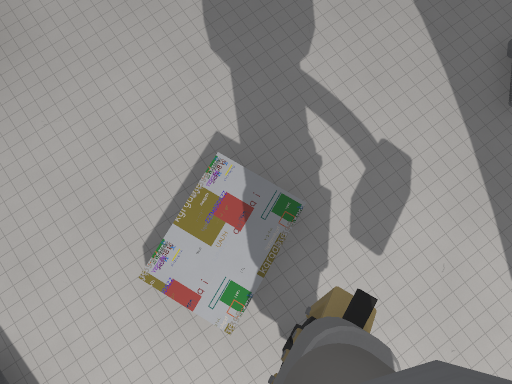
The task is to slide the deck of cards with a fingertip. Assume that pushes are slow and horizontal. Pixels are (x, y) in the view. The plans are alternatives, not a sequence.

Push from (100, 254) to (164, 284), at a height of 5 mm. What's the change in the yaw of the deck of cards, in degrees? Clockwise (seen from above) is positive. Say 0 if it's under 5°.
-17

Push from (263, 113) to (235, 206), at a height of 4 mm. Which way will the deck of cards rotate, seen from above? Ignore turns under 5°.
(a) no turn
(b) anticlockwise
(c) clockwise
a

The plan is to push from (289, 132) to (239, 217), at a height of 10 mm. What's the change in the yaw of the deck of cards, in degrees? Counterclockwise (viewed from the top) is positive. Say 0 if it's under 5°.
0

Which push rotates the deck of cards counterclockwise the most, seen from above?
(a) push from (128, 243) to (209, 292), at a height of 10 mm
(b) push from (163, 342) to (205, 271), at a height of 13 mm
(a)

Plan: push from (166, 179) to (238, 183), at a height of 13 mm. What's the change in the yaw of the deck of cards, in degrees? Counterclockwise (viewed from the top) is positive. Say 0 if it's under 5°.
-30

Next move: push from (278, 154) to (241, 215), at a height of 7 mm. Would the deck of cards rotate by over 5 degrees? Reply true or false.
false

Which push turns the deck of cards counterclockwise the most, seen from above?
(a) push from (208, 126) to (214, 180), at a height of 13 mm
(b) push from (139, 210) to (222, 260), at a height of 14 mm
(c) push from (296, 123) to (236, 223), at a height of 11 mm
(b)

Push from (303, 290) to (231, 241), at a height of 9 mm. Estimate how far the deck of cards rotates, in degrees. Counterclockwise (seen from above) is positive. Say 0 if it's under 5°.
0

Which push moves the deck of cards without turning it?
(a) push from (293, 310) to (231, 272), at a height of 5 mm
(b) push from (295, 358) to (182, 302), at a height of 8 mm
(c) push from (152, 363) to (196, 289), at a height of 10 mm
(c)

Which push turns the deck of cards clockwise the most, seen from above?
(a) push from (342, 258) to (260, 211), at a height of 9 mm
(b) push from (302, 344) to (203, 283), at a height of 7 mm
(b)
